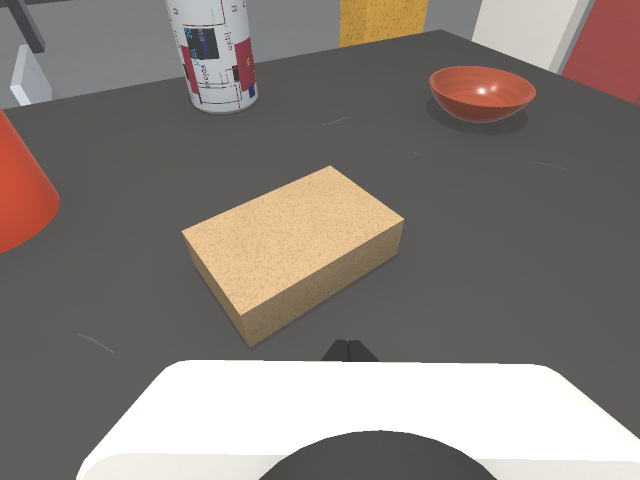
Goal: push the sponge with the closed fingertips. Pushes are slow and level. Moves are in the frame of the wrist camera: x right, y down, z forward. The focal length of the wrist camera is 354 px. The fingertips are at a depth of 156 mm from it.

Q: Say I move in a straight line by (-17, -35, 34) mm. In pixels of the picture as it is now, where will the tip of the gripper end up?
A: (310, 261)

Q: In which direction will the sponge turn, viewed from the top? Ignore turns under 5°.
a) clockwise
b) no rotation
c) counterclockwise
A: b
